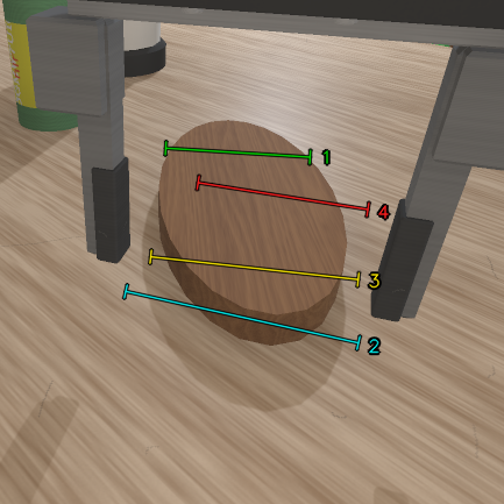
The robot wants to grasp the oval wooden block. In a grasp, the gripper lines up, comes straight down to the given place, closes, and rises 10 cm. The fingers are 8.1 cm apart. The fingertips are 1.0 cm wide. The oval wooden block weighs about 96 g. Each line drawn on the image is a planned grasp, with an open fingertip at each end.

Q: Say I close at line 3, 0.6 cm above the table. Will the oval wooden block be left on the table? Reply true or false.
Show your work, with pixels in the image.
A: Open fingertips: (150, 256) and (358, 279)
Way in: clear.
The fingers overlap it by 0.8 cm from their tips.
Width at the pads: 6.8 cm
Once gripped, the pads press on it about 15° from head-on.
Weight: about 96 g
Center of mass: (243, 201), 5.4 cm horizontally from the middle of where it's gripped
The pads can hold that.
Answer: false
